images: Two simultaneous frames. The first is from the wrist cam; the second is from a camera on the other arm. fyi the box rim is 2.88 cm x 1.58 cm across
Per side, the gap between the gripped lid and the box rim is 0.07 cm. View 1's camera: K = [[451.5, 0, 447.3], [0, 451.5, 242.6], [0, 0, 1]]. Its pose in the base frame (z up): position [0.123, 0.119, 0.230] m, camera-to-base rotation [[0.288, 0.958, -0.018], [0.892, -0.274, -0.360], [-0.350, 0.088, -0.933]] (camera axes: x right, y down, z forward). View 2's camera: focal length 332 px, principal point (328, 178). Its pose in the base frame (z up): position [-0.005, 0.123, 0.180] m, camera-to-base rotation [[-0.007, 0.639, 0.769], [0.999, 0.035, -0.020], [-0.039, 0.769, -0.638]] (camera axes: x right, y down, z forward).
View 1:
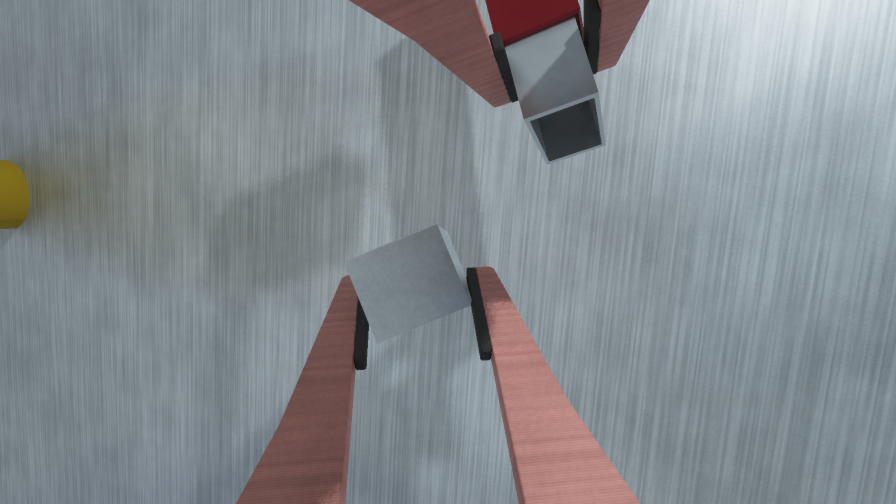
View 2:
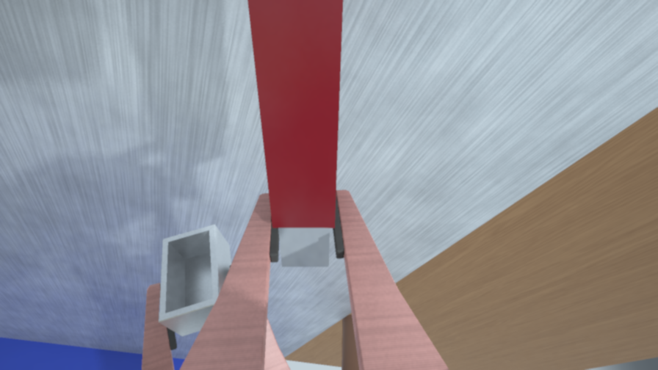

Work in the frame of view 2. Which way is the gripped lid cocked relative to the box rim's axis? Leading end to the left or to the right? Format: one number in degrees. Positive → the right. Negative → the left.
-11
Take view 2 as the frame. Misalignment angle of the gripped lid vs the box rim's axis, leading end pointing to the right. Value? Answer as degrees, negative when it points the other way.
-11
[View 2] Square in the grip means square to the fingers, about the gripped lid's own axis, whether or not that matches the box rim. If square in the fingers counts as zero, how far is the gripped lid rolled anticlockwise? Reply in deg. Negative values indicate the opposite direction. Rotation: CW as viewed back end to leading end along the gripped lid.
8
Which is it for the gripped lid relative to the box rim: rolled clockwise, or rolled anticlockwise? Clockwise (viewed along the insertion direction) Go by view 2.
clockwise
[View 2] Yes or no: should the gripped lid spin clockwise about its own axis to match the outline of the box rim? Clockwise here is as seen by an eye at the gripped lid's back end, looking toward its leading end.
no
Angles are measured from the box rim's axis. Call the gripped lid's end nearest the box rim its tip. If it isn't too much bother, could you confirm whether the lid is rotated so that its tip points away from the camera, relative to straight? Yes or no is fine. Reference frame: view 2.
No
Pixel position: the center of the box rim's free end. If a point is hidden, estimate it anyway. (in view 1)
(568, 133)
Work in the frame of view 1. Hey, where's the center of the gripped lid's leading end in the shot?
(402, 244)
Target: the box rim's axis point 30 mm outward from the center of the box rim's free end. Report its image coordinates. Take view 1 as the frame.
(603, 253)
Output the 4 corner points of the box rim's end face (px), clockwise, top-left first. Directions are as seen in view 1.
(523, 119), (598, 91), (605, 145), (546, 164)
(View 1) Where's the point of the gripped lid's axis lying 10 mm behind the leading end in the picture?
(417, 280)
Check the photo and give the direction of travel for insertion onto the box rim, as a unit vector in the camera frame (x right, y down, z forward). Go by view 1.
[-0.18, -0.95, 0.26]
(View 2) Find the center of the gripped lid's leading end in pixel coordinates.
(188, 268)
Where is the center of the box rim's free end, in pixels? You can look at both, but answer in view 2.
(307, 236)
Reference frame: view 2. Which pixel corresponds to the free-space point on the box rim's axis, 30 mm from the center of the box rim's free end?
(308, 287)
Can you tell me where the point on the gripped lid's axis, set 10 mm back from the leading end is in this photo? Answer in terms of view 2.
(199, 278)
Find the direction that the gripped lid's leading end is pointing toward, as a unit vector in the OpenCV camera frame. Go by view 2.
[-0.10, -0.63, -0.77]
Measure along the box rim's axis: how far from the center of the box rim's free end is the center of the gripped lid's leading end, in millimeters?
15.2 mm
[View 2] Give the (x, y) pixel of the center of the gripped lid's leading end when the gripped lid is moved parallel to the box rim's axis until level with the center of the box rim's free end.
(179, 240)
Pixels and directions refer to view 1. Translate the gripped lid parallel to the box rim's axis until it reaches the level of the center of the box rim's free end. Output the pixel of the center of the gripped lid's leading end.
(393, 189)
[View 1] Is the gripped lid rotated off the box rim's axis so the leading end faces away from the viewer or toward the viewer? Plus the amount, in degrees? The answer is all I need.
toward, 14°
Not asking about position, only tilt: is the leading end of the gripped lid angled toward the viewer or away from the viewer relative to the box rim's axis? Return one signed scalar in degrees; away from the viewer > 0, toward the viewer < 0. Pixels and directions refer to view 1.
-14
